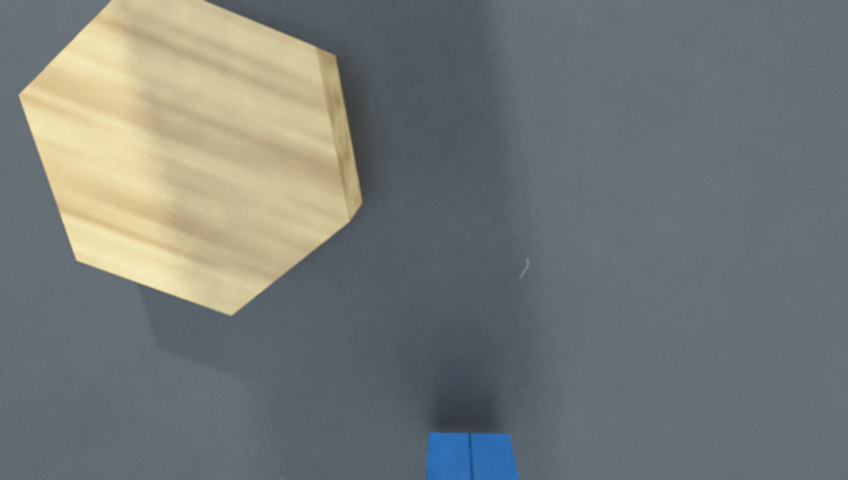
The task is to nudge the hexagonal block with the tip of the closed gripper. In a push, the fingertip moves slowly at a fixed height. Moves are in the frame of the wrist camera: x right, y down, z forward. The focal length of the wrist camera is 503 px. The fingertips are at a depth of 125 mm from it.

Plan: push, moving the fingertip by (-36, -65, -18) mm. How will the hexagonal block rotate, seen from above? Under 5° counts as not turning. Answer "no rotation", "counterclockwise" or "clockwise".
counterclockwise

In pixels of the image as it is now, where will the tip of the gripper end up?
(305, 176)
